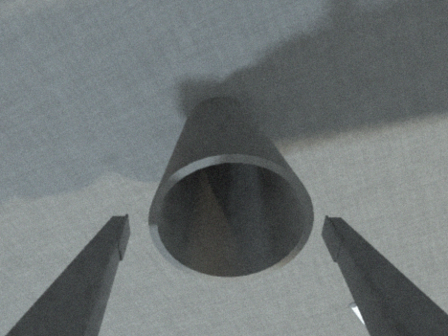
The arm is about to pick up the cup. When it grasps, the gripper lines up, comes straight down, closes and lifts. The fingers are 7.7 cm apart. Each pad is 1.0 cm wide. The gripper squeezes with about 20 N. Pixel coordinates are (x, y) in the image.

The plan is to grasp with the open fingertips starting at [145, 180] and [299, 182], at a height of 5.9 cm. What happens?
It's held firmly, and lifts cleanly.
